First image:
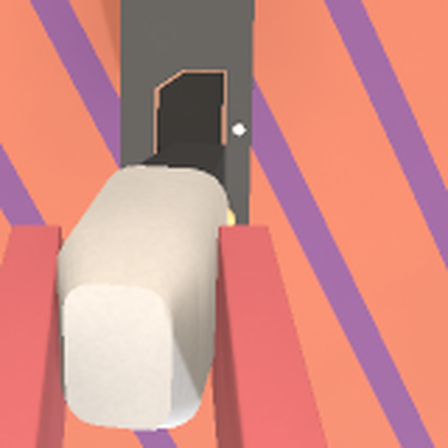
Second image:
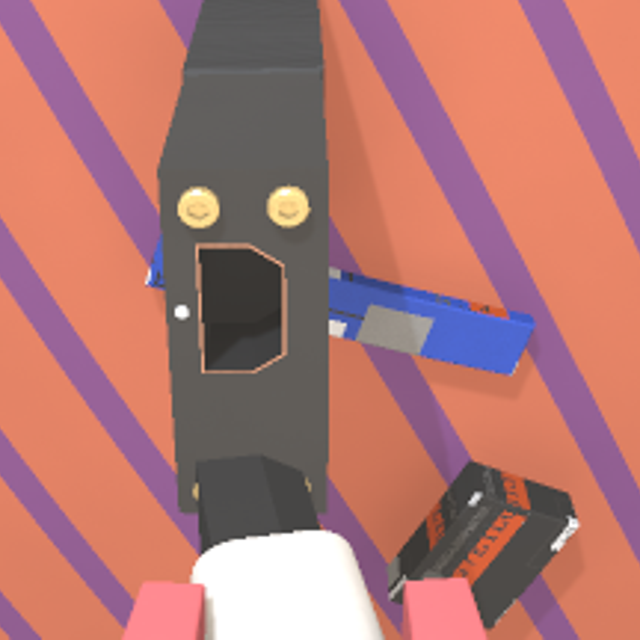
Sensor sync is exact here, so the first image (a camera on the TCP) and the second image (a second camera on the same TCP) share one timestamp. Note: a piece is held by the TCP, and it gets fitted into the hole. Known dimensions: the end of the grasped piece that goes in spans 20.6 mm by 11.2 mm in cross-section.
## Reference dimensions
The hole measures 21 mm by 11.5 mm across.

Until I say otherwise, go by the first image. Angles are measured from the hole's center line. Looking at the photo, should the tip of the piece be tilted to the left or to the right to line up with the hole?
To the left.

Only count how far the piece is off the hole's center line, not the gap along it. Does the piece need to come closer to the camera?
No.

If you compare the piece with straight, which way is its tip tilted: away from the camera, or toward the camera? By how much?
Away from the camera, 2 degrees

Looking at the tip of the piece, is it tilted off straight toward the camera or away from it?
Away

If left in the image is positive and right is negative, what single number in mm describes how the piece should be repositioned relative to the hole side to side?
-3 mm

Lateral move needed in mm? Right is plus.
3 mm
